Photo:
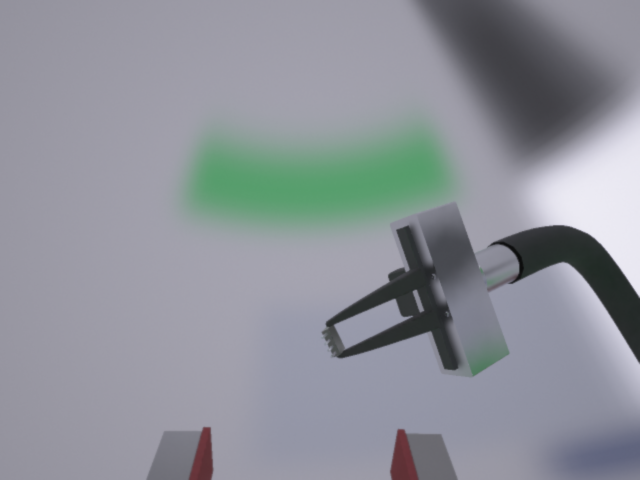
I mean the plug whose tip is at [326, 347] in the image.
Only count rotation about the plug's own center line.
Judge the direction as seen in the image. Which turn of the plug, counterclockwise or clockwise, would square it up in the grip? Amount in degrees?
clockwise, 8°
